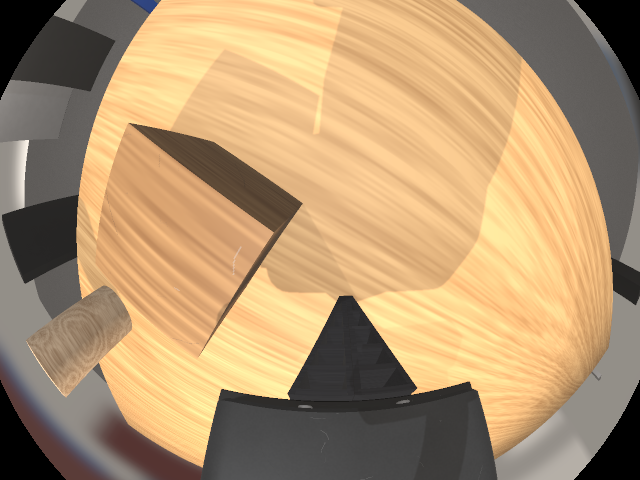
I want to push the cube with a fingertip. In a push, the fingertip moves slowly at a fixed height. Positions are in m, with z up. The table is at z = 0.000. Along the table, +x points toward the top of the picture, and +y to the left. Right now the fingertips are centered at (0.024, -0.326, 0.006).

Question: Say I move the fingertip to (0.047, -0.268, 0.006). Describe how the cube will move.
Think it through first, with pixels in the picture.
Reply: The push goes from (345, 303) to (241, 263).
In the picture, it goes mostly left.
The center of mass is at (197, 230). Projected to the push's height, it's at (222, 219).
The push's line passes below the center of mass.
Pushing left, below the center of mass, turns it clockwise.
Answer: It slides, and turns clockwise by about 25° (seen from above).
